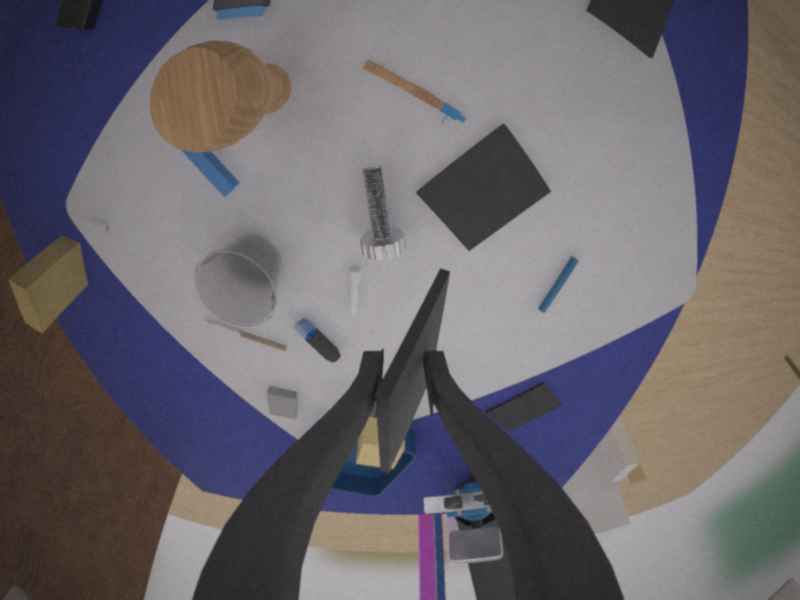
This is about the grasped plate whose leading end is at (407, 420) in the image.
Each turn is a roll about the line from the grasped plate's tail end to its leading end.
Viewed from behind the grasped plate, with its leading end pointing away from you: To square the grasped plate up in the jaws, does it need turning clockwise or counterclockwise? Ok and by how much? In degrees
22° counterclockwise
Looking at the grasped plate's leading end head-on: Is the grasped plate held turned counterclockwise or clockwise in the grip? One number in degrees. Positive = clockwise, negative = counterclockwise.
-22
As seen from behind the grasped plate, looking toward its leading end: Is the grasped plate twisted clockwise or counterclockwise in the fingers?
Clockwise
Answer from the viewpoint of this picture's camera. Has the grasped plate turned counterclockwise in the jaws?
No
